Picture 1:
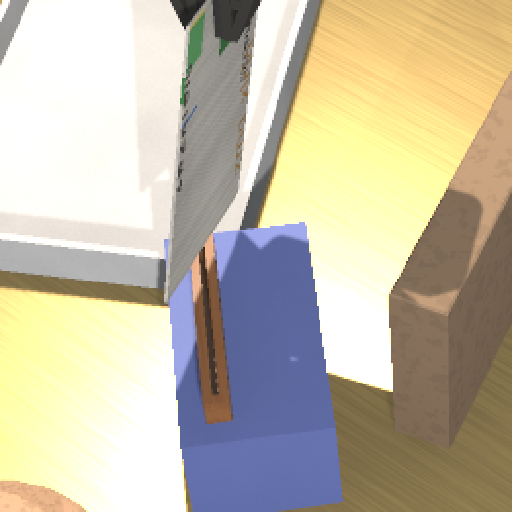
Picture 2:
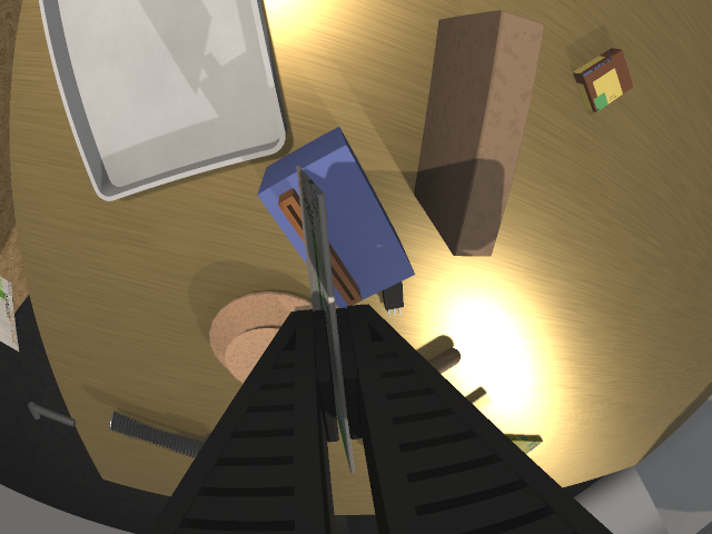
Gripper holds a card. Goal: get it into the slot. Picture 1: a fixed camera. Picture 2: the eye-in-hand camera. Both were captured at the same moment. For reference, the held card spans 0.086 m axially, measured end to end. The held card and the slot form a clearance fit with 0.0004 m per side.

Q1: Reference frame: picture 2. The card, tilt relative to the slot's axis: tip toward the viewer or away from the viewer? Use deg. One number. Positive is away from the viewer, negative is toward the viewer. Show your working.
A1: If it were straight, the card would be seen about 29° from end-on
It's seen about 14° from end-on
Its back end leans 29 - 14 = 15° toward the viewer, so its tip points away from the viewer
=> +15
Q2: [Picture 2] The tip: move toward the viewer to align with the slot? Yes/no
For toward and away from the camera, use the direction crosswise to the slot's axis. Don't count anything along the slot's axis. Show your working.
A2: Picture 2: tip at [304, 237], slot at [323, 256]
Picture 1: tip at [202, 245], slot at [207, 312]
Let g be the gap along the axis, d the offset away from picture 2's camera, and s the offset to the right in picture 2
s ≈ -7.0 mm
In picture 2 it looks -7.9 mm out along the axis: 0.53 g + 0.85 d + 0.04 s = -7.9
In picture 1 it looks 18.3 mm out along the axis: 0.62 g - 0.67 d - 0.41 s = 18.3
Solving: g = 9.1 mm, d = -14.6 mm
=> no
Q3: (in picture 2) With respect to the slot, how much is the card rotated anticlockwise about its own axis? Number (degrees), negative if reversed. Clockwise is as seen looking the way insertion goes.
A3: -25
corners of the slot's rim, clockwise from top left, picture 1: [197, 237], [203, 236], [218, 392], [211, 393]
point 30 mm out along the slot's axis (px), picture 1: [195, 242]
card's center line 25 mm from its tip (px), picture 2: [309, 256]
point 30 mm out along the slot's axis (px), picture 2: [327, 302]
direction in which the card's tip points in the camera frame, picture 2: [-0.21, -0.31, 0.93]
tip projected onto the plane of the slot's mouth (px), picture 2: [305, 226]
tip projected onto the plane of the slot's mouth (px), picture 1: [206, 266]
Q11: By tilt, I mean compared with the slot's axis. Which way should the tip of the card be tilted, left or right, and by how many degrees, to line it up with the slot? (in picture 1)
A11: Right, 11 degrees
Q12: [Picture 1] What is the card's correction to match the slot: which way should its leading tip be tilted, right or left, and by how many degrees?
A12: Right, 11 degrees
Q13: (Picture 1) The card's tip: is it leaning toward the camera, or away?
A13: toward
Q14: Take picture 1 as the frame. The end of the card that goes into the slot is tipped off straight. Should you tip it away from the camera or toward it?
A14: away
